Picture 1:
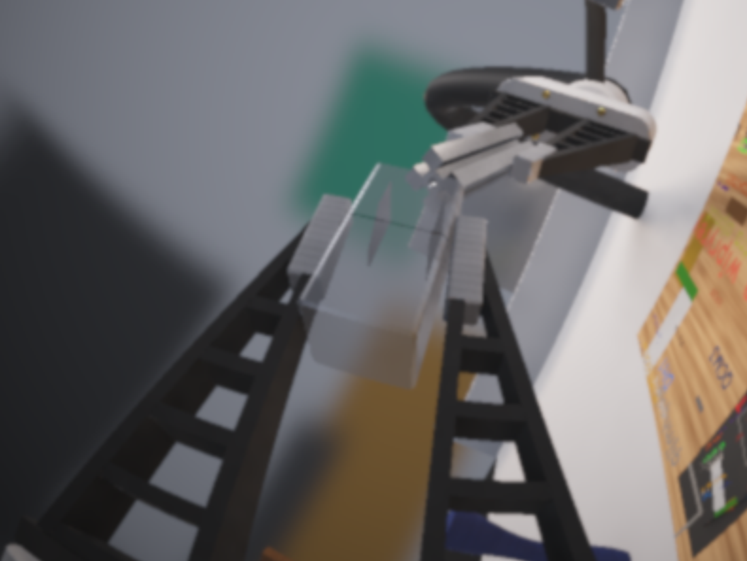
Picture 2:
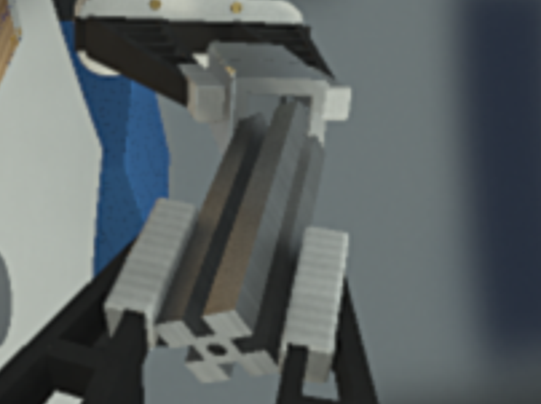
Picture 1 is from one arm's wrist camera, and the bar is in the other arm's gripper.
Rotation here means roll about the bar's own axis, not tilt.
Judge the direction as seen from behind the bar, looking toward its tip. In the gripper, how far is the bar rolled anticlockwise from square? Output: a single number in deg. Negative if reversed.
31
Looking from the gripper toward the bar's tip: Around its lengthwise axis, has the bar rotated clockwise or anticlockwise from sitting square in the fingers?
Anticlockwise
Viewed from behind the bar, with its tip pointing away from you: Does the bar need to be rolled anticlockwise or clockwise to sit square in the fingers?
Clockwise
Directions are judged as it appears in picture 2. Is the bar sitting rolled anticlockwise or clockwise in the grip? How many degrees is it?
31 deg anticlockwise
